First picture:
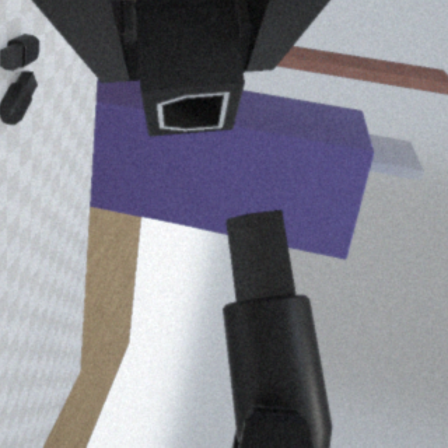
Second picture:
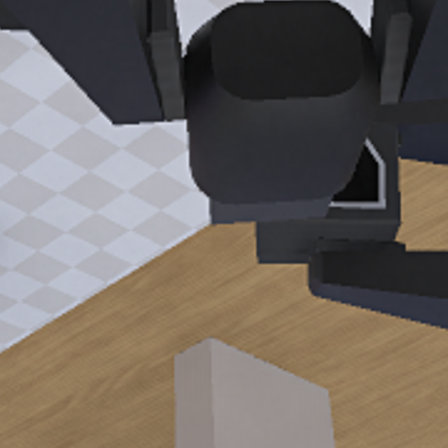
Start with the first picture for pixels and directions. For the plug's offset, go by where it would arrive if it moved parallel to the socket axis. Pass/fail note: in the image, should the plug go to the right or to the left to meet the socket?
To the left
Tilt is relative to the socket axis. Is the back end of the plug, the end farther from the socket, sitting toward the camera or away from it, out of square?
Toward the camera
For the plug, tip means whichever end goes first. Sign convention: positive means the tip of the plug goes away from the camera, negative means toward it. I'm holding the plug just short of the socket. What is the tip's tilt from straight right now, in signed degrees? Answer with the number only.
4
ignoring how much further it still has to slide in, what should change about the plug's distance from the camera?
make it closer
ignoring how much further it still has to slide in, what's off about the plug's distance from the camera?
it's too far
